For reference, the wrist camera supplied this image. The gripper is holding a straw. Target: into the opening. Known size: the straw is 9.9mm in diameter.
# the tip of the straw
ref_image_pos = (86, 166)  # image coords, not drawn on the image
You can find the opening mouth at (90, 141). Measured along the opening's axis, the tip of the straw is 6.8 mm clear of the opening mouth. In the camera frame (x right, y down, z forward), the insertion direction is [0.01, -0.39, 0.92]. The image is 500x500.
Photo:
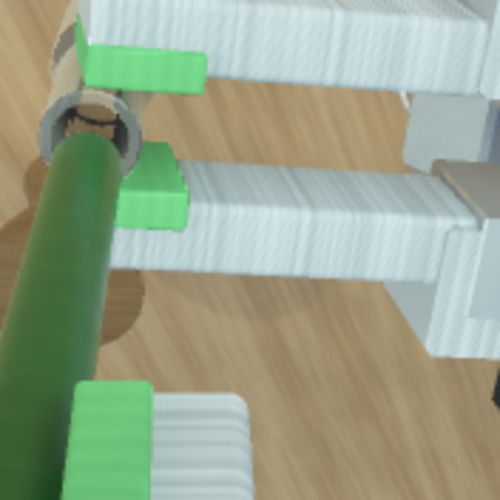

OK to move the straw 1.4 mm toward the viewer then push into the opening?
Yes. It's already straight, so go ahead.

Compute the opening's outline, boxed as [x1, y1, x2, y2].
[50, 103, 129, 178]

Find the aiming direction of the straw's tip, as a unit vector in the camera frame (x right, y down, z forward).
[0.01, -0.39, 0.92]

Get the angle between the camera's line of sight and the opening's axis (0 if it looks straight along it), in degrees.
19

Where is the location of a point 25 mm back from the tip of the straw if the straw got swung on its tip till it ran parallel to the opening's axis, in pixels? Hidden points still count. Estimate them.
(72, 234)

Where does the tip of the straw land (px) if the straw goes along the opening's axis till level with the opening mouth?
(89, 150)
